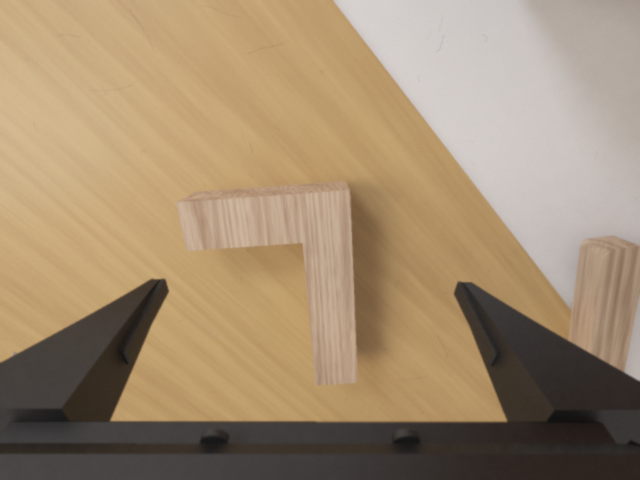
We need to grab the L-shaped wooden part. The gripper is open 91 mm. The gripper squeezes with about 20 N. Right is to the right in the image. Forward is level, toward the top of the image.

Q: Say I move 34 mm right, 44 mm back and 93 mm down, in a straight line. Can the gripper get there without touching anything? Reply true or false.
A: false

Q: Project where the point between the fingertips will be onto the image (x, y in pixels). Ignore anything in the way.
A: (369, 283)

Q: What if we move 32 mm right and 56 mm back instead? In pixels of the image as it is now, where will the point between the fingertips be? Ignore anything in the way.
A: (400, 421)

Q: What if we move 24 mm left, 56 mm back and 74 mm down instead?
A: (273, 316)
